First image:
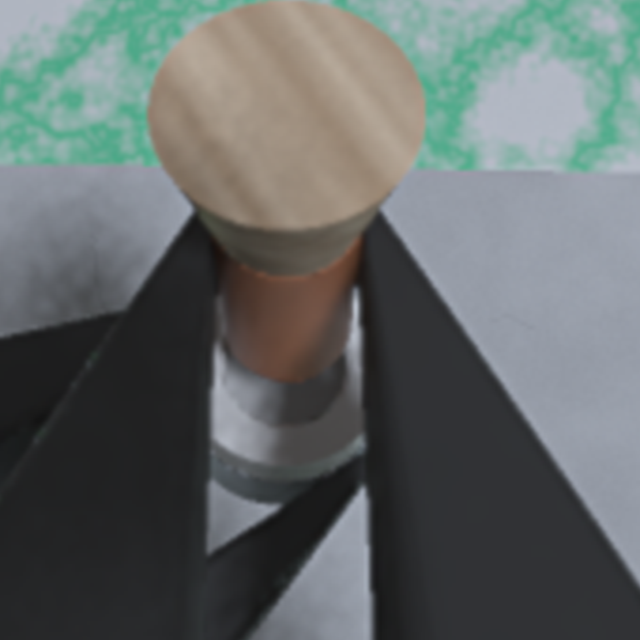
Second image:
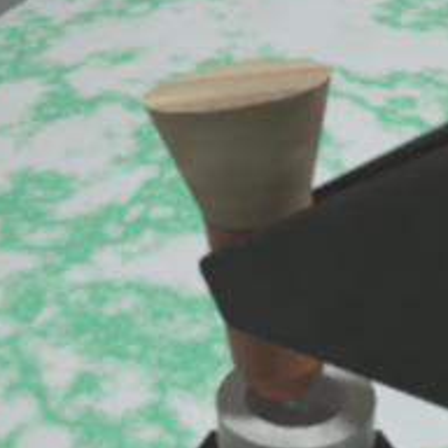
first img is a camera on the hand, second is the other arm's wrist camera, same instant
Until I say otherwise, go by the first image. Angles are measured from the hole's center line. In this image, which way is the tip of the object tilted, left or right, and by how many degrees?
Right, 4 degrees
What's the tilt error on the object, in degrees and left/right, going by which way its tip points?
4° right
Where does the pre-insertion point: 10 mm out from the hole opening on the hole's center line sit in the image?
(289, 337)
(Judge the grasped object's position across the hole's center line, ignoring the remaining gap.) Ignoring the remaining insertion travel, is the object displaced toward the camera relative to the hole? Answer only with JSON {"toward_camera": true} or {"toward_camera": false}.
{"toward_camera": false}
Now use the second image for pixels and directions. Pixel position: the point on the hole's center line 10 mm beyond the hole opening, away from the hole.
(296, 344)
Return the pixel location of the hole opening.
(295, 396)
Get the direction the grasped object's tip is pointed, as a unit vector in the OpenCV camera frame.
[0.13, 0.78, 0.61]
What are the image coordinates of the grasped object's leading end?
(285, 388)
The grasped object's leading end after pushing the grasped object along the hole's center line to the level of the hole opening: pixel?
(286, 391)
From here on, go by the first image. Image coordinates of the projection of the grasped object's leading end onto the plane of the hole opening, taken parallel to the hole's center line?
(287, 346)
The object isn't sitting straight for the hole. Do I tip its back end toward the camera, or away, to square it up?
Toward
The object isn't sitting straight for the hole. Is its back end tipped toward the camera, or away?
Away
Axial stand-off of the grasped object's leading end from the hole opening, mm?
0.6 mm
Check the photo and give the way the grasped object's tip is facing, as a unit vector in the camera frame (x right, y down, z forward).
[0.02, 0.51, 0.86]
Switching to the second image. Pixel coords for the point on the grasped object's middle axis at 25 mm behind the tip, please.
(263, 249)
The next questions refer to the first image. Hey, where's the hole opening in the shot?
(285, 363)
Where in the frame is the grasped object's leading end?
(287, 345)
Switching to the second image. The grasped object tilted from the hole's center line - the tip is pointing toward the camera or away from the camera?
toward
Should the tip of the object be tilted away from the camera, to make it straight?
Yes
